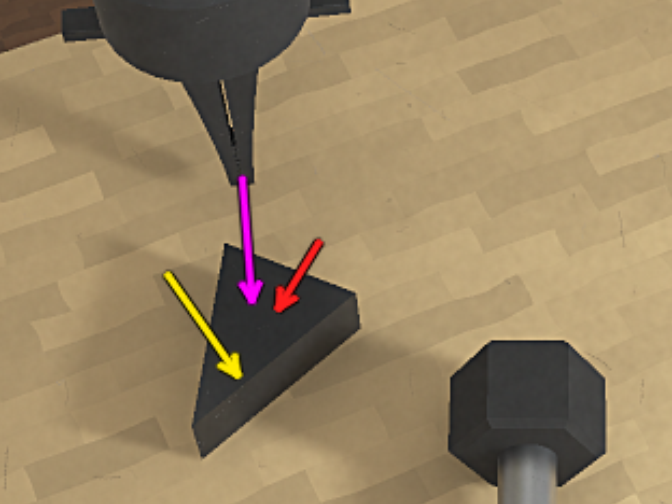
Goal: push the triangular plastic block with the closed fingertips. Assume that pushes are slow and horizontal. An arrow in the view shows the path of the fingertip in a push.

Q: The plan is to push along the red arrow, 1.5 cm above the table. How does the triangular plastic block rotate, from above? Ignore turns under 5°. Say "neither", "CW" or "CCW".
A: neither
